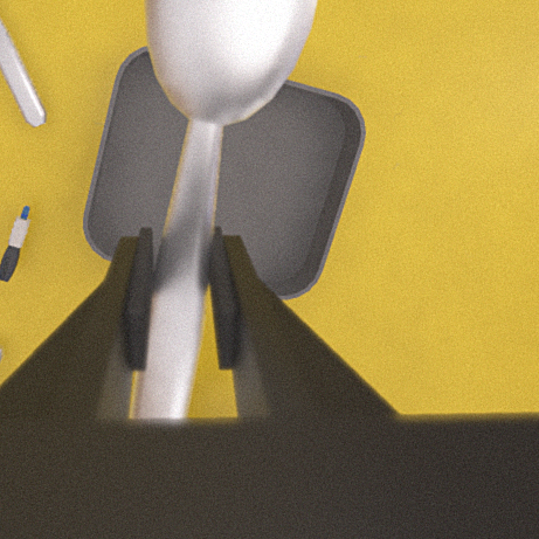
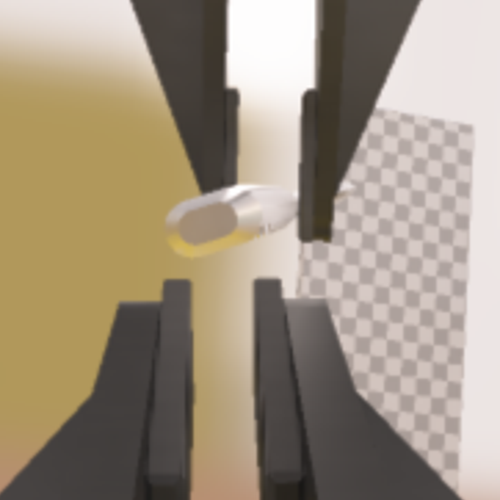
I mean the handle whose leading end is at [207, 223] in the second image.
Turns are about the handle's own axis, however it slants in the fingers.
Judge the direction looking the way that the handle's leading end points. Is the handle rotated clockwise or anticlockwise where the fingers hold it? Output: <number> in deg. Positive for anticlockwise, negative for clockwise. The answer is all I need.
-18.7

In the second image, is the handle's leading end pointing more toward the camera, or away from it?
toward

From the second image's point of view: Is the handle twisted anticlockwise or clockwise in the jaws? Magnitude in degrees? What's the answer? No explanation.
anticlockwise, 18.7°

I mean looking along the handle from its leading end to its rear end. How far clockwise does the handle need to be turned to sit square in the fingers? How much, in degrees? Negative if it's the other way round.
18.7

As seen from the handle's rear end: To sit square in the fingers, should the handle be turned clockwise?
no
